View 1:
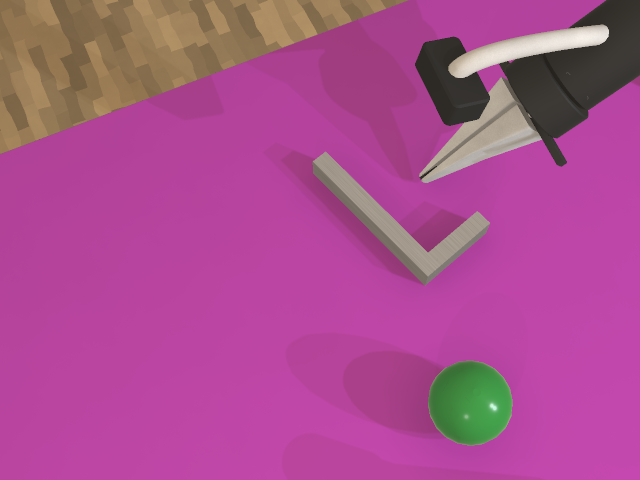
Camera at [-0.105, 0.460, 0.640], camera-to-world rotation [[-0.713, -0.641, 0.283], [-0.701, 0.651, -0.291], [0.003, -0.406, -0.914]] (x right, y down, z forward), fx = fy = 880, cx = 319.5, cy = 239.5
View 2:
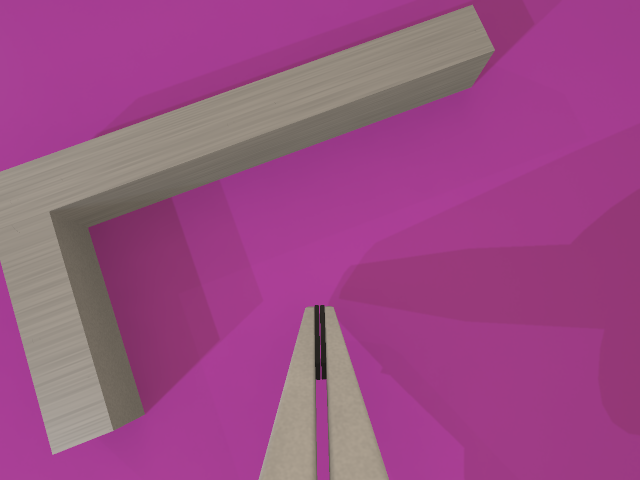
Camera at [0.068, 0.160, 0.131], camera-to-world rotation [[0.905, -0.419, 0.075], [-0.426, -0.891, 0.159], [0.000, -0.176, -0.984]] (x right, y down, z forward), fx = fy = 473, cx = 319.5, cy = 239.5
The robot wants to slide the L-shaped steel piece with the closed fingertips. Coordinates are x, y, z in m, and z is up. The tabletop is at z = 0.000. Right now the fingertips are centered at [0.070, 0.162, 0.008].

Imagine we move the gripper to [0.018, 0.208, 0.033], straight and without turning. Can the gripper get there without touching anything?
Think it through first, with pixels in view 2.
Path of the gripper's tip: [319, 313] to [4, 216]
Height above the table: 0.008 m to 0.033 m
Nothing is in the way.
Answer: Yes
